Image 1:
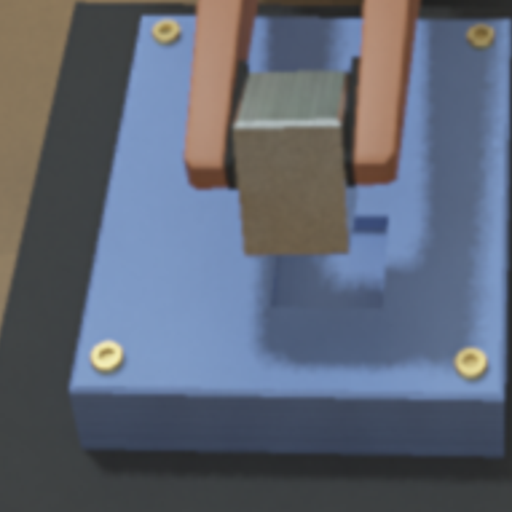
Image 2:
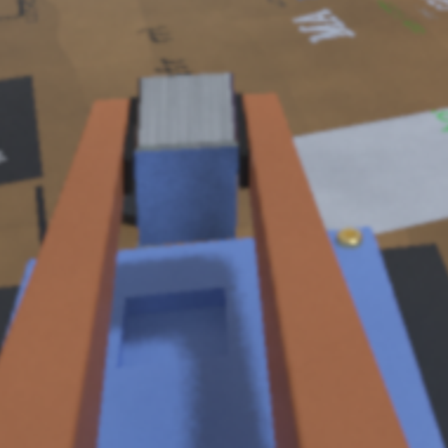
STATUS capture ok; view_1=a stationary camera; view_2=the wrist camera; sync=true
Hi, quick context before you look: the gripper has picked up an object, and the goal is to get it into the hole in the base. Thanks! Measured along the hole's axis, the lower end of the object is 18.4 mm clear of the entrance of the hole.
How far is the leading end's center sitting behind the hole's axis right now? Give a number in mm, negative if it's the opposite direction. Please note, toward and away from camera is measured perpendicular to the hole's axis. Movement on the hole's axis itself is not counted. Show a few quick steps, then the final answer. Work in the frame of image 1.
Image 1: leading end at [302, 228], hole at [330, 260]
Image 2: leading end at [187, 205], hole at [174, 324]
Let g be the gap along the axis, d the offset away from image 1's camera, and s the offset to the right in image 1
s ≈ -4.3 mm
In image 1 it looks 5.5 mm out along the axis: 0.58 g + 0.81 d + 0.01 s = 5.5
In image 2 it looks 19.0 mm out along the axis: 0.82 g - 0.57 d - 0.06 s = 19.0
Solving: g = 18.4 mm, d = -6.4 mm
So: -6.4

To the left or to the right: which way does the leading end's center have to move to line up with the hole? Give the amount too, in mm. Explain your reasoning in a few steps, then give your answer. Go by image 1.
Leading end at [302, 228], hole at [330, 260]
Gap along the axis ≈ 18.4 mm
Pushed straight in, it lands at [308, 295]
Its miss has a component of 25.3 px to the left
Scale that way ≈ 5.94 px/mm
Offset = 25.3 / 5.94 = 4.3 mm
So: right, 4.3 mm

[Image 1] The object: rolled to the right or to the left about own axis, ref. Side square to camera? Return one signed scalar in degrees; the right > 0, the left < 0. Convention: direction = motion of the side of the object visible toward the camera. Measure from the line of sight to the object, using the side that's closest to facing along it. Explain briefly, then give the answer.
Across its leading end, its midline runs from [254, 229] to [349, 227]
Square to the camera, that would run from [254, 233] to [349, 223]
So it's rolled about 8° to the left
So: -8

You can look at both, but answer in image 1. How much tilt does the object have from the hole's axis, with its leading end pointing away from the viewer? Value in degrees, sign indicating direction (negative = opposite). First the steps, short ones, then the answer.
Leading end at [302, 228]
20 mm back along its center line: [294, 119]
If it were straight, that would be at [294, 150]
The difference has a component of 36.0 px away from the viewer
At about 5.02 px/mm, that's 36.0 / 5.02 = 7.2 mm
Its back end leans asin(7.2 / 20) = 21° that way, so its leading end points toward the viewer
So: -21
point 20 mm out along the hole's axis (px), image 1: [324, 187]
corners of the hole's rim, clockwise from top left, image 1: [281, 214], [388, 216], [382, 309], [270, 307]
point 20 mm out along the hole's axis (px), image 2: [168, 219]
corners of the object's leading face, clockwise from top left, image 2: [146, 174], [227, 168], [232, 238], [143, 245]
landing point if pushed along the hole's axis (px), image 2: [192, 298]
